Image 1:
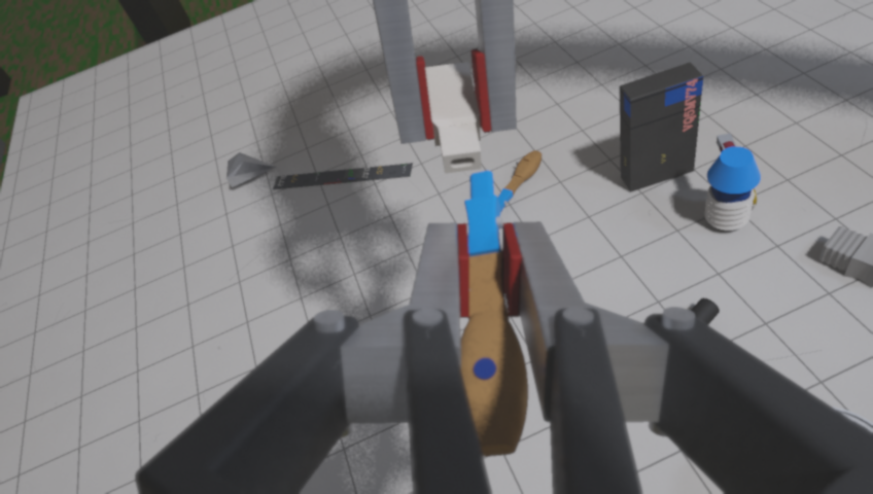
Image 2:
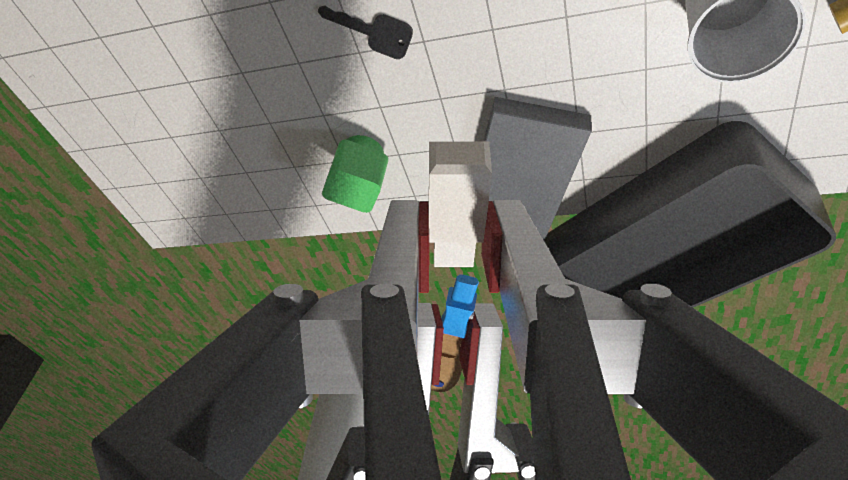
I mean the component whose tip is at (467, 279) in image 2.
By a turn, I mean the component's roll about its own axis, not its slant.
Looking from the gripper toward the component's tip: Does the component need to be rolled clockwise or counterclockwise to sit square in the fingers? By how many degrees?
Clockwise, 15 degrees
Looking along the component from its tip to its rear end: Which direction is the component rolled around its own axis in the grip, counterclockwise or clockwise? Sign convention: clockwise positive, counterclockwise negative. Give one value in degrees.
15
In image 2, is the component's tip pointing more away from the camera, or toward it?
Toward
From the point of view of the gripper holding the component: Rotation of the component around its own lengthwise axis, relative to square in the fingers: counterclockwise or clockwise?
Counterclockwise
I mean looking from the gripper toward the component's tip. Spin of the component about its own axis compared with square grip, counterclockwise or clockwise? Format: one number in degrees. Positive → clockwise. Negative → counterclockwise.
-15
